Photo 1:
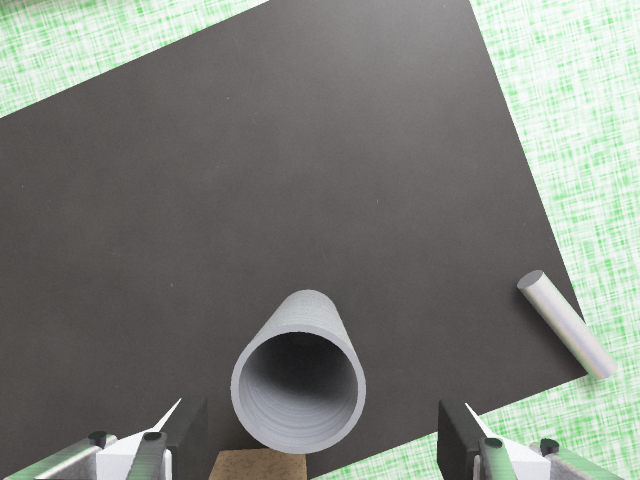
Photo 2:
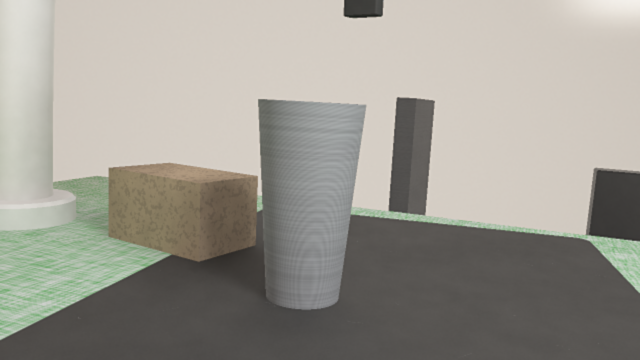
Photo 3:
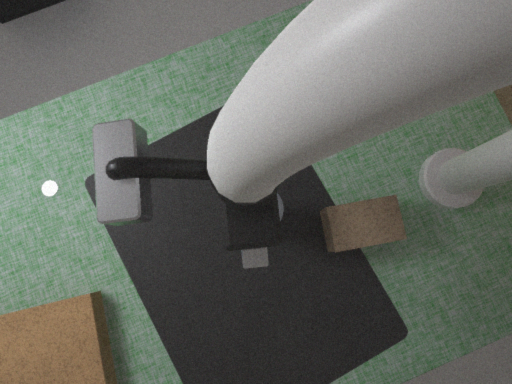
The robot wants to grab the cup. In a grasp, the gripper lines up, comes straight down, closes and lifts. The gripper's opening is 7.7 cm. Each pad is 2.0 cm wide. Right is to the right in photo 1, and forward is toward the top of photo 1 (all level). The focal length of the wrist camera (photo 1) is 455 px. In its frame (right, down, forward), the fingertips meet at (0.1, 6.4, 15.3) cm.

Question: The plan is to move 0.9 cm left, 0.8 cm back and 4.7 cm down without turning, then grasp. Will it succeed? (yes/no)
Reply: no

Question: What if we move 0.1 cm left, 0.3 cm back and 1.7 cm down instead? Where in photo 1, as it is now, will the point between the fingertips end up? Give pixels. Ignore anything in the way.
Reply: (320, 415)

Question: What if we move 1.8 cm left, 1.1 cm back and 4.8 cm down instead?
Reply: (281, 397)
